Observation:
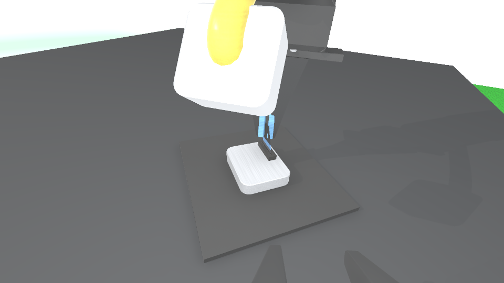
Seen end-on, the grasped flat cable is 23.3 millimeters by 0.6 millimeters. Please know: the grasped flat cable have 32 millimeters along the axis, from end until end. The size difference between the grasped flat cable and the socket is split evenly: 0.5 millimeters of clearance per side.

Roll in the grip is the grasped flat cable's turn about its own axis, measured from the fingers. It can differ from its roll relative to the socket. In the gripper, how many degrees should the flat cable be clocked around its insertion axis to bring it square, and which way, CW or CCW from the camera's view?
31.9° CW

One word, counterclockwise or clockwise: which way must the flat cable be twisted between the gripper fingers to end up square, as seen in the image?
clockwise

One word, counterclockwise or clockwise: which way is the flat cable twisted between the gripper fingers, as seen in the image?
counterclockwise

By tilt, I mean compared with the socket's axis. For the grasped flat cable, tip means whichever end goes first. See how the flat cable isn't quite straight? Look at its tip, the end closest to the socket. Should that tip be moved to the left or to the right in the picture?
Left

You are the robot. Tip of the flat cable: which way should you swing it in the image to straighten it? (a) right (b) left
b
